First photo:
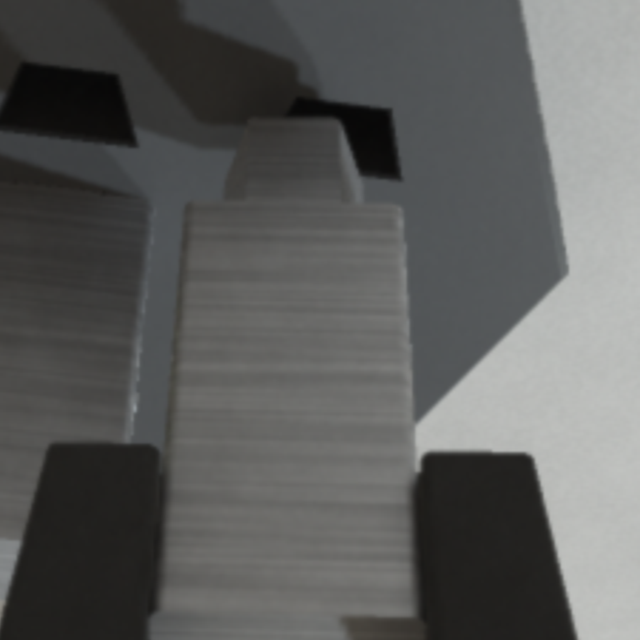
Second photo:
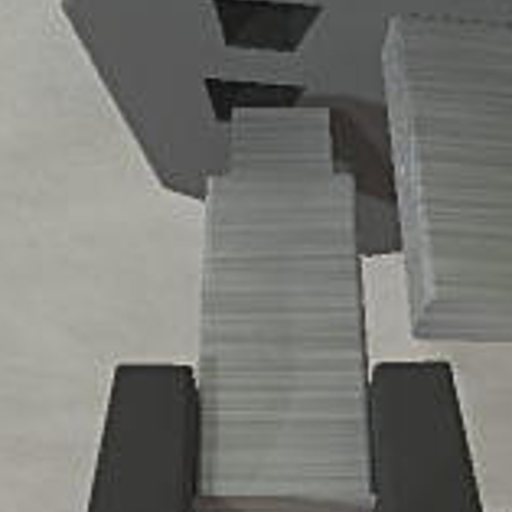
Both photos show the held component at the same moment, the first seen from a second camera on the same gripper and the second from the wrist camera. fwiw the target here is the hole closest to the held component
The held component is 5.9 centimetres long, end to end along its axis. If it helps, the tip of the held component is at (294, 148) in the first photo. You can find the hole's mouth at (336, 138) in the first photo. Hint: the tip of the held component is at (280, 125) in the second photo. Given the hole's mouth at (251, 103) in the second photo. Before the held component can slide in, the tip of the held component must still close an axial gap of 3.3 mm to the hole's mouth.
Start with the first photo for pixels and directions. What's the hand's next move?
Roll the held component 8 deg clockwise, as seen from its rear end. Move the held component 4.2 mm to the right and 1.4 mm further from the camera. Then guide it straight in.

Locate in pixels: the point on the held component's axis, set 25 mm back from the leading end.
(291, 327)

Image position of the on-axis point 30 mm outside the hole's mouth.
(339, 352)

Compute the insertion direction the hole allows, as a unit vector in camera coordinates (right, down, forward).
[0.03, -0.67, 0.74]

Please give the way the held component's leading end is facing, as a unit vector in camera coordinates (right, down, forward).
[0.03, -0.67, 0.74]

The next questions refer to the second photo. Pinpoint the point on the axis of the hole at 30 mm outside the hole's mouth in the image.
(249, 271)

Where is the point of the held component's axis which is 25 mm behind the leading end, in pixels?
(282, 266)

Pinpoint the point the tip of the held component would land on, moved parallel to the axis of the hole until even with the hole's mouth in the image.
(280, 109)

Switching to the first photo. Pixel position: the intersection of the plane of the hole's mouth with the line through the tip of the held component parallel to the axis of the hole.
(294, 127)
